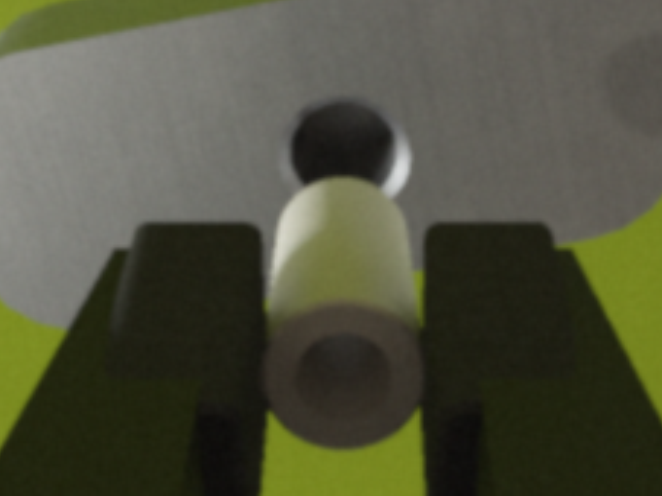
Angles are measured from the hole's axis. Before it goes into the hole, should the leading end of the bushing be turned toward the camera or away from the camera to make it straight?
toward
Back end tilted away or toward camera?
toward
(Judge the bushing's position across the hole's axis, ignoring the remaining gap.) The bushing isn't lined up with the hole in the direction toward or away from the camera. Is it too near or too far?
Too near
